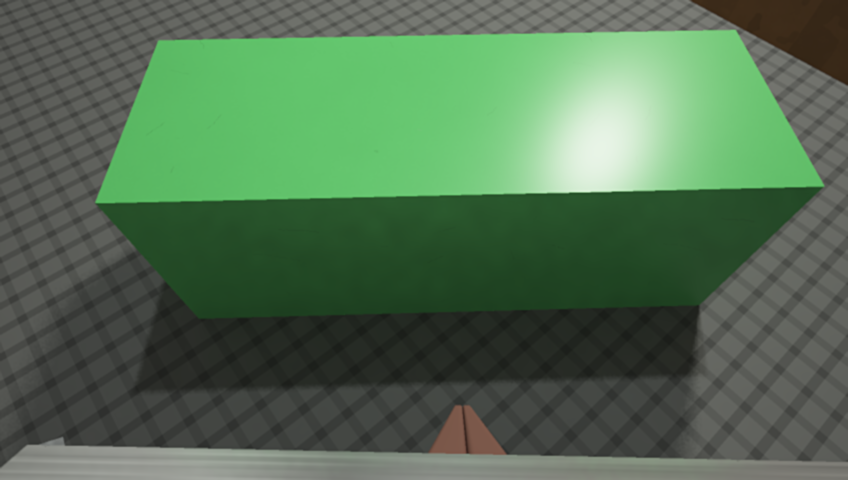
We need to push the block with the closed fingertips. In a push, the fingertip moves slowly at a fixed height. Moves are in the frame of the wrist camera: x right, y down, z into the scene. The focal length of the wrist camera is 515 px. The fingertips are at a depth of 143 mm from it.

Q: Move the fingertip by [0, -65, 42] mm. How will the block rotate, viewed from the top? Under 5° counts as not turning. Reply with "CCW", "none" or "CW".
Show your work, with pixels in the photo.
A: The push goes from [462, 411] to [452, 190].
In the photo, it goes mostly up.
The center of mass is at [450, 183]. Projected to the push's height, it's at [449, 193].
The push's line passes through the center of mass.
Pushing up, through the center of mass, slides it with almost no turn.
Answer: none

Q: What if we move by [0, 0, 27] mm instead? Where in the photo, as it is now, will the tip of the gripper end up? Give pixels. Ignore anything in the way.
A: [456, 384]

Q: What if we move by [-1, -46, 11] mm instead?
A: [457, 246]

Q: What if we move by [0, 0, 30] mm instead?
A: [455, 382]

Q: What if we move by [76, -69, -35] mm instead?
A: [834, 140]

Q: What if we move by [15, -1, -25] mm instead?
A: [533, 445]
